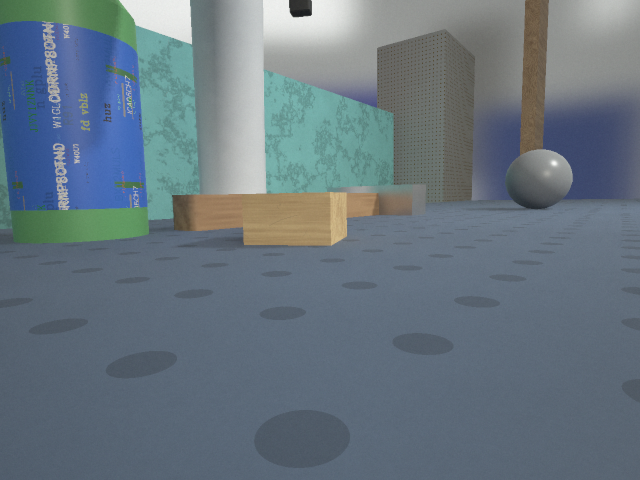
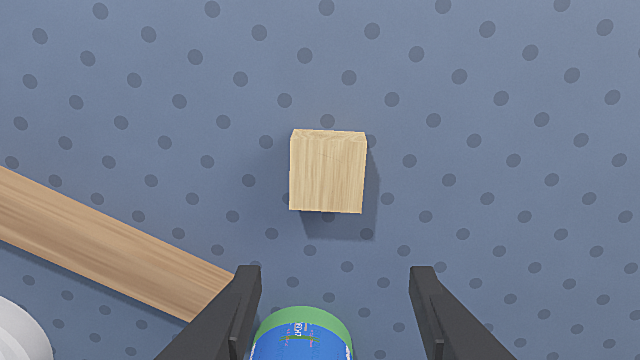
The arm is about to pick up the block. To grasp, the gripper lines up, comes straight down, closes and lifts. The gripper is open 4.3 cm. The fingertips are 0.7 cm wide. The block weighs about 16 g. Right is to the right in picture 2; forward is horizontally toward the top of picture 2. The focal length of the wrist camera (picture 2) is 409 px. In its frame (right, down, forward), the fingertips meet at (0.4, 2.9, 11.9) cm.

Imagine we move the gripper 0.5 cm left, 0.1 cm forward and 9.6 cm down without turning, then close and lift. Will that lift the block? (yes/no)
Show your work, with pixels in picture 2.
Open fingertips: (283, 169) and (367, 169)
Their height above the table: 0.7 cm
Way in: clear.
The fingers overlap it by 1.3 cm from their tips.
Width at the pads: 3.5 cm
Once gripped, the pads press on it head-on.
Weight: about 16 g
Center of mass: (327, 170), 0.0 cm horizontally from the middle of where it's gripped
The pads can hold that.
Answer: yes

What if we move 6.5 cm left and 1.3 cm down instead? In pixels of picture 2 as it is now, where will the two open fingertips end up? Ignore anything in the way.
(71, 251) and (200, 252)

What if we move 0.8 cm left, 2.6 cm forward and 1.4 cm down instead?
(240, 178) and (382, 178)

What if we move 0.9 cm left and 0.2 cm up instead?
(230, 282) and (379, 283)

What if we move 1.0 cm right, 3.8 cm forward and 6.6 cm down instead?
(308, 107) and (413, 107)

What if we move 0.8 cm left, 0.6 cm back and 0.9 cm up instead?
(228, 314) and (383, 316)
